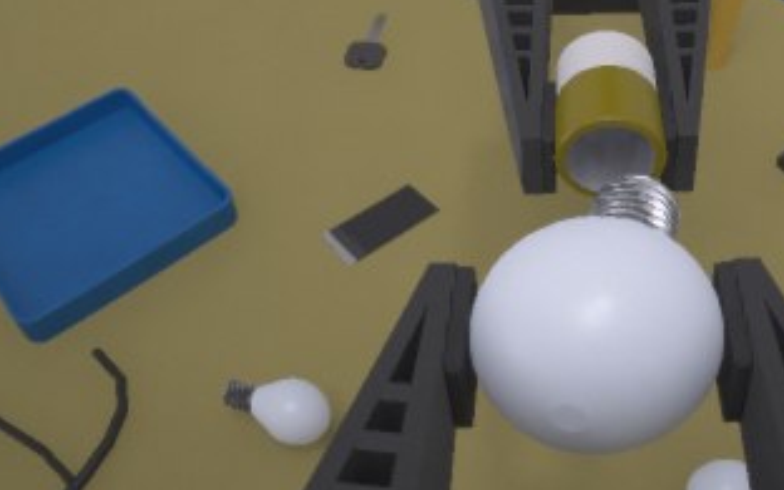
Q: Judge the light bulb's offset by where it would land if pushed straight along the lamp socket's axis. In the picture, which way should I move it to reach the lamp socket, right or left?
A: left
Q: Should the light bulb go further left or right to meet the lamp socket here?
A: left
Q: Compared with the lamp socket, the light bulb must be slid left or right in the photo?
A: Left
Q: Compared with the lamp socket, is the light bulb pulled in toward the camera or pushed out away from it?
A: Pushed out
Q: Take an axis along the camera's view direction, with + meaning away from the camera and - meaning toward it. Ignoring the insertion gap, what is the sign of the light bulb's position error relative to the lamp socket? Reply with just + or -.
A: +
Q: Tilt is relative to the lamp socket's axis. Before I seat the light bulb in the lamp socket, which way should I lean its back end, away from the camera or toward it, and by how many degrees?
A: Away from the camera, by 14 degrees.
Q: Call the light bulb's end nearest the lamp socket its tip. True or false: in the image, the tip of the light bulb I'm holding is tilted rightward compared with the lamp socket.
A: True
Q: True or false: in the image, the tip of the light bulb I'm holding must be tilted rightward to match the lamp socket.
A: False
